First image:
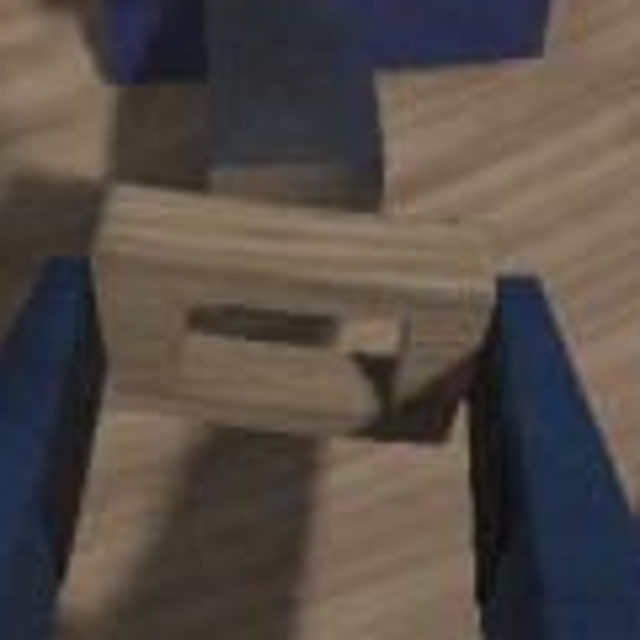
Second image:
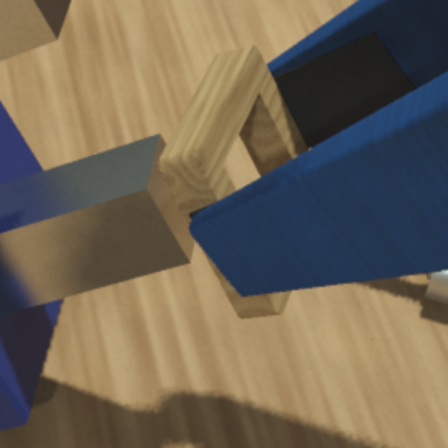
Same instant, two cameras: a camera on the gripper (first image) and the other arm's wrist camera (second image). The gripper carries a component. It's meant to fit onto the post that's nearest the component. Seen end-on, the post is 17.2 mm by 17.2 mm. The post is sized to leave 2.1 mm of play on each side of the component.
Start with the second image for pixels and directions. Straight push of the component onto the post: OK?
No. Tilt the component's back end 6 deg up in the image and 8 deg away from the camera, pivoting on its leading end. Twist it 2 deg counterclockwise, as seen from its back end. Then push it straight on.
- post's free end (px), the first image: (297, 213)
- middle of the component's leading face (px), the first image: (294, 297)
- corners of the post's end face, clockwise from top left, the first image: (208, 169), (386, 159), (378, 250), (215, 260)
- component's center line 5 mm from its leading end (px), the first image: (287, 340)
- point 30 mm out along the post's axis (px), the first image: (316, 476)
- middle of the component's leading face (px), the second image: (228, 183)
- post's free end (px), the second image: (175, 197)
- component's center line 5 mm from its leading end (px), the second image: (254, 179)
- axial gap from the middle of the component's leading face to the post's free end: 10.3 mm
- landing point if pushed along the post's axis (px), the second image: (174, 199)
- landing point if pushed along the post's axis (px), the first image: (289, 213)

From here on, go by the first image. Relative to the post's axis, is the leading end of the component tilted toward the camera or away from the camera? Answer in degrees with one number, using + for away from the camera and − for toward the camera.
-1
